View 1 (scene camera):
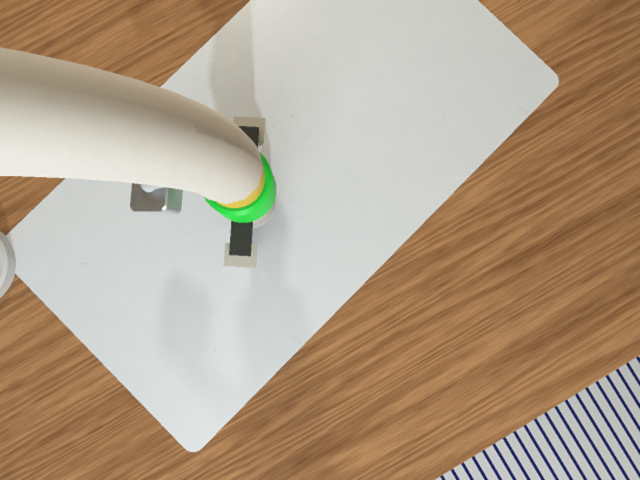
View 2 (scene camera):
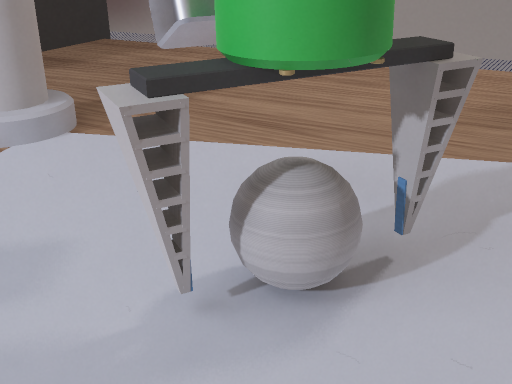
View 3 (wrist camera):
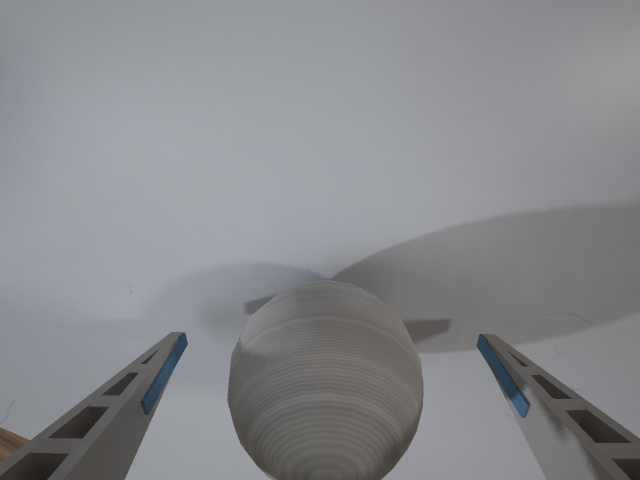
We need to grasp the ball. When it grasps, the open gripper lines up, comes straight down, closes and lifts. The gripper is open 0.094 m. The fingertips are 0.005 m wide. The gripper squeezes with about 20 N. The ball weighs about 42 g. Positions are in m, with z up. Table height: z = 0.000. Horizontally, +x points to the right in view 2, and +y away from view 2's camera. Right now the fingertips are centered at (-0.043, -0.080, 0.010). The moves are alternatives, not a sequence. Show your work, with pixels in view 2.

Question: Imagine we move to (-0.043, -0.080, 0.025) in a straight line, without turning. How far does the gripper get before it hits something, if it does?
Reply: Path of the gripper's tip: (301, 258) to (302, 223)
Height above the table: 0.010 m to 0.025 m
Nothing is in the way.
Answer: All the way

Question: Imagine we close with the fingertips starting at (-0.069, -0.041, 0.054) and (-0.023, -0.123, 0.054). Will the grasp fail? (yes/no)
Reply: Open fingertips: (236, 124) and (378, 197)
Their height above the table: 0.054 m
Way in: clear.
Between the pads: nothing. They close 0.003 m short of it.
Answer: yes

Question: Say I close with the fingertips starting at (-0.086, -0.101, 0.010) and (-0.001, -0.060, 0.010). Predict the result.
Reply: Open fingertips: (190, 287) and (397, 233)
Their height above the table: 0.010 m
Way in: clear.
The fingers overlap it by 0.041 m from their tips.
Width at the pads: 0.051 m
Once gripped, the pads press on it head-on.
Weight: about 42 g
Center of mass: (295, 223), 0.001 m horizontally from the middle of where it's gripped
The pads can hold that.
Answer: It's held firmly, and lifts cleanly.

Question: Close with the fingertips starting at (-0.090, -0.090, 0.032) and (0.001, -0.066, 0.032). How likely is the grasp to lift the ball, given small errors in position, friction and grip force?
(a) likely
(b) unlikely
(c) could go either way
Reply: Open fingertips: (177, 222) and (409, 192)
Their height above the table: 0.032 m
Way in: clear.
The fingers overlap it by 0.020 m from their tips.
Width at the pads: 0.048 m
Once gripped, the pads press on it about 10° from head-on.
Weight: about 42 g
Center of mass: (295, 223), 0.001 m horizontally from the middle of where it's gripped
The pads can hold that.
Answer: a

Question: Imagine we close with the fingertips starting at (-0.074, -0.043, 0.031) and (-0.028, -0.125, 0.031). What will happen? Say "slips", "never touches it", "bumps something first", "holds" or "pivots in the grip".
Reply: Open fingertips: (228, 175) and (362, 266)
Their height above the table: 0.031 m
Way in: clear.
The fingers overlap it by 0.019 m from their tips.
Width at the pads: 0.048 m
Once gripped, the pads press on it about 15° from head-on.
Weight: about 42 g
Center of mass: (295, 223), 0.006 m horizontally from the middle of where it's gripped
The pads can hold that.
Answer: holds
